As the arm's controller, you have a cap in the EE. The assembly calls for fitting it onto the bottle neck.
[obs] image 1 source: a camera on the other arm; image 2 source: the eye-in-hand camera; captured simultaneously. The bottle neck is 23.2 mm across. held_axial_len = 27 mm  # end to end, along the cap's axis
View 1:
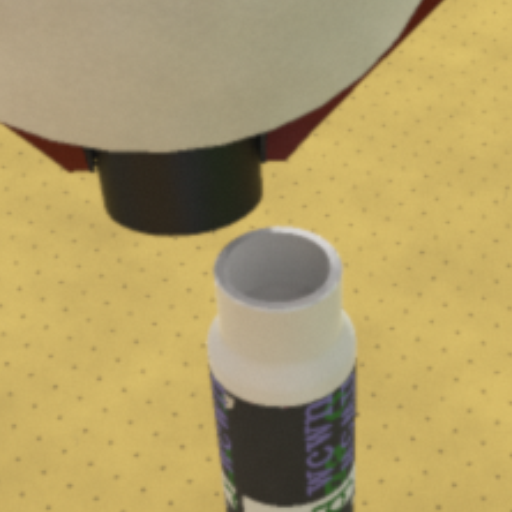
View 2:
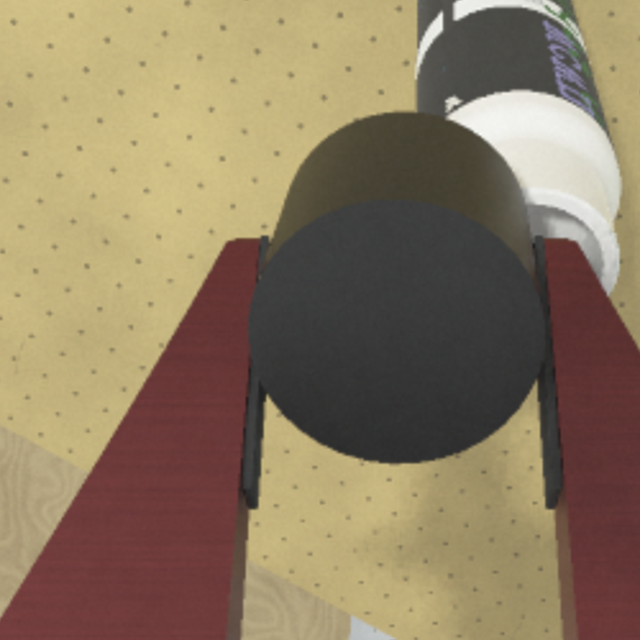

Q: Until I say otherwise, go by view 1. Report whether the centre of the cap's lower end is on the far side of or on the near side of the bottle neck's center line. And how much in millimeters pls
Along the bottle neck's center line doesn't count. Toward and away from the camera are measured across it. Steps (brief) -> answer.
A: View 1: leading end at (184, 196), bottle neck at (278, 266)
View 2: leading end at (405, 227), bottle neck at (528, 268)
Let g be the gap along the axis, d the offset away from view 1's camera, and s the offset to the right in view 1
s ≈ -15.5 mm
In view 1 it looks 12.9 mm out along the axis: 0.76 g + 0.65 d + 0.03 s = 12.9
In view 2 it looks -6.5 mm out along the axis: 0.57 g - 0.81 d + 0.14 s = -6.5
Solving: g = 8.1 mm, d = 11.1 mm
So: Far side, 11.1 mm

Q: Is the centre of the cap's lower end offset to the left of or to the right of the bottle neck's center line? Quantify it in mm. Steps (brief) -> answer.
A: Leading end at (184, 196), bottle neck at (278, 266)
Gap along the axis ≈ 8.1 mm
Pushed straight on, it lands at (188, 232)
Its miss has a component of 86.0 px left
Scale that way ≈ 5.53 px/mm
Offset = 86.0 / 5.53 = 15.6 mm
So: Left, 15.6 mm

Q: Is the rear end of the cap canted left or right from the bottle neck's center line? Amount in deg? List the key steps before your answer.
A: Leading end at (184, 196)
10 mm back along its center line: (176, 144)
If it were straight, that would be at (178, 149)
The difference has a component of 1.4 px left
At about 5.85 px/mm, that's 1.4 / 5.85 = 0.2 mm
Its rear end leans asin(0.2 / 10) = 1° that way, so its leading end points right
So: Left, 1°

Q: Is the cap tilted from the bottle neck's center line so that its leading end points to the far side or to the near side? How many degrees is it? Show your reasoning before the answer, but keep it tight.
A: Leading end at (184, 196)
10 mm back along its center line: (176, 144)
If it were straight, that would be at (178, 149)
The difference has a component of 5.6 px to the far side
At about 3.49 px/mm, that's 5.6 / 3.49 = 1.6 mm
Its rear end leans asin(1.6 / 10) = 9° that way, so its leading end points to the near side
So: Near side, 9°
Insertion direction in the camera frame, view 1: [-0.03, 0.62, 0.78]
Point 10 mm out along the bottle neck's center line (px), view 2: (534, 315)
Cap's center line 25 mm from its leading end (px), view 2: (396, 328)
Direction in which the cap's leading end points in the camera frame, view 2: [0.04, -0.35, 0.94]
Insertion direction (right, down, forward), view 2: [0.01, -0.49, 0.87]
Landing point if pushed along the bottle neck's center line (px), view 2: (406, 191)
